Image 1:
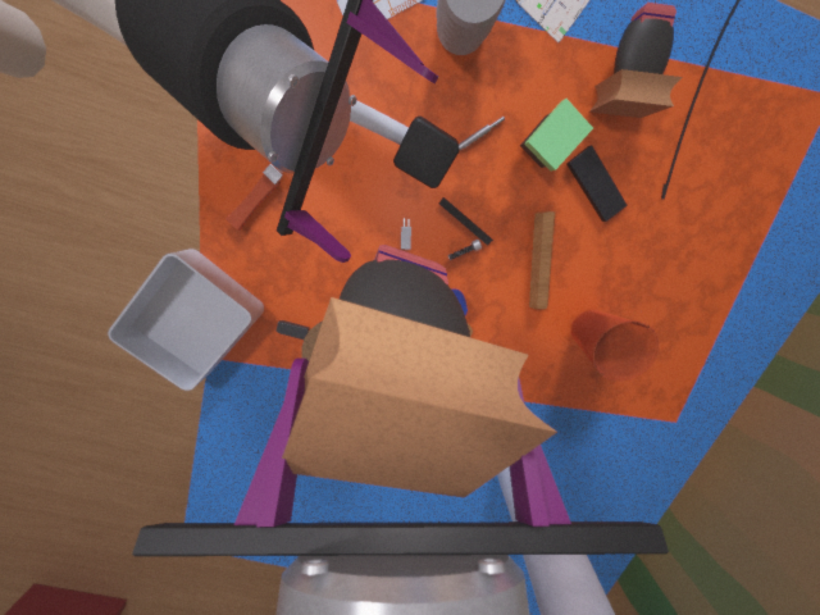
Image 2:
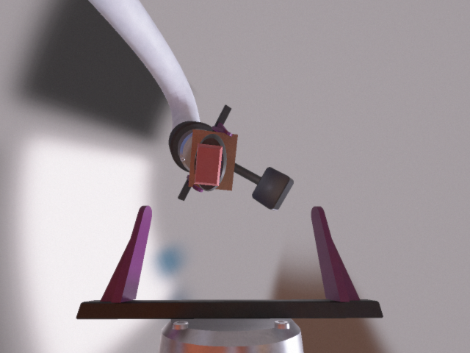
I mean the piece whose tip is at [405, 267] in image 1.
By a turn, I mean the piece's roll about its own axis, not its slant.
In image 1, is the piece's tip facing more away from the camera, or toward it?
away

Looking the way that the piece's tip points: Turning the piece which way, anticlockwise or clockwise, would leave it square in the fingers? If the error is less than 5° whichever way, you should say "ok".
anticlockwise
